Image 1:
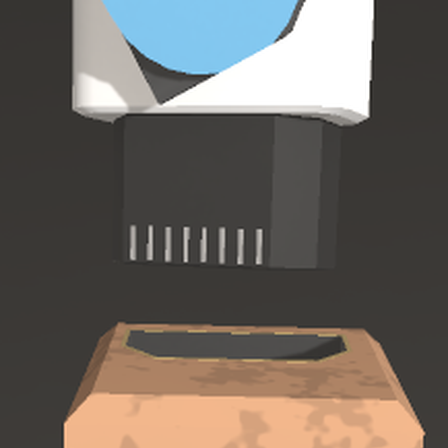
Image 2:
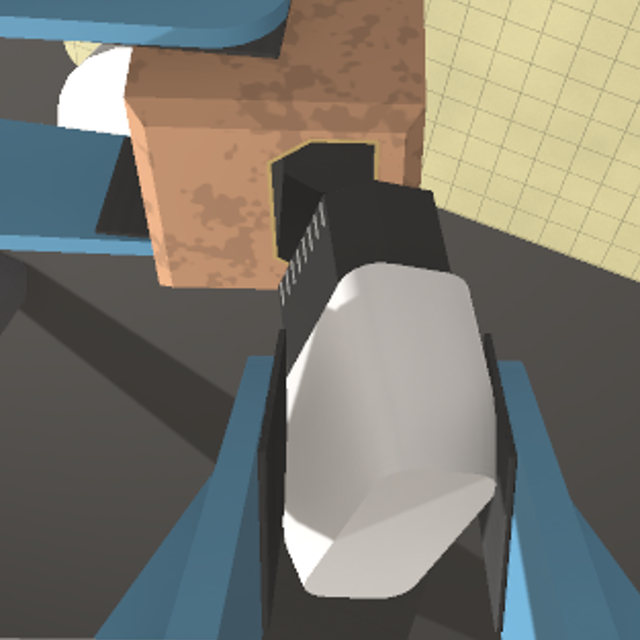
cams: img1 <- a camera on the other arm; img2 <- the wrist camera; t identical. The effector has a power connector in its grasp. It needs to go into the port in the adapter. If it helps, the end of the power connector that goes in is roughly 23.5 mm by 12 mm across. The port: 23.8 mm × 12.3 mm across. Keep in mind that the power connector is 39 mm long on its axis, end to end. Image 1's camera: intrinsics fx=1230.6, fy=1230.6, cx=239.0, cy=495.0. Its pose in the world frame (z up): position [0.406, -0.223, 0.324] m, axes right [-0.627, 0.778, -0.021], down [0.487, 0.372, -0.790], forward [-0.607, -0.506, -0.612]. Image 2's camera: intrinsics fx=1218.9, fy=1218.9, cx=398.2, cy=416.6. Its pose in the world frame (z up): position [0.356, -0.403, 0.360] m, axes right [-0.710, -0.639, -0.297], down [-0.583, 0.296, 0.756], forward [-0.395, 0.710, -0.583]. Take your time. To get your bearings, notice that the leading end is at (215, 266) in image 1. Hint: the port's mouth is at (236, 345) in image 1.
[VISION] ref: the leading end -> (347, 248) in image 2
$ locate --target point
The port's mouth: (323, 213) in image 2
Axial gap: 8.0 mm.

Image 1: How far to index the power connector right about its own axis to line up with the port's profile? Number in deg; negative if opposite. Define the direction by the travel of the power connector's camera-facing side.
21

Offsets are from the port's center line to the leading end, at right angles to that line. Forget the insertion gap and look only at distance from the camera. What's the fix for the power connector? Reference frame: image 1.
Move it toward the camera.

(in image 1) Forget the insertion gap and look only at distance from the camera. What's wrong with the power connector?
Too far from the camera.

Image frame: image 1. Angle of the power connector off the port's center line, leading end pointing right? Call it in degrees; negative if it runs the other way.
0

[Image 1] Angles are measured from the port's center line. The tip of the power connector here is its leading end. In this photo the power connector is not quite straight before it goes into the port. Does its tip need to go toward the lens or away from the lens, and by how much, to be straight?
Away from the lens, 9°

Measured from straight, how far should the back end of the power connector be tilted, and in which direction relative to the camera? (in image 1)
9°, toward the camera

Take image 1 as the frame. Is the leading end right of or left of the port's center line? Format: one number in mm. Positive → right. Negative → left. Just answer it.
-2.5

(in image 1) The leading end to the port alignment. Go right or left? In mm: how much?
right, 2.5 mm
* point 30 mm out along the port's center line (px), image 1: (244, 51)
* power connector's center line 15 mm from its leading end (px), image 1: (219, 122)
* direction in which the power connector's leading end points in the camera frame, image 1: [-0.03, 0.98, 0.20]
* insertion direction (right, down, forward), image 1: [-0.03, 0.94, 0.35]
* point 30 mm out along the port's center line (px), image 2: (314, 412)
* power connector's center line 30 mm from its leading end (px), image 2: (382, 461)
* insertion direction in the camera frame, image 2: [0.00, -0.83, 0.56]
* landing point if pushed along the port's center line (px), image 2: (348, 200)
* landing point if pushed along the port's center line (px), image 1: (213, 338)
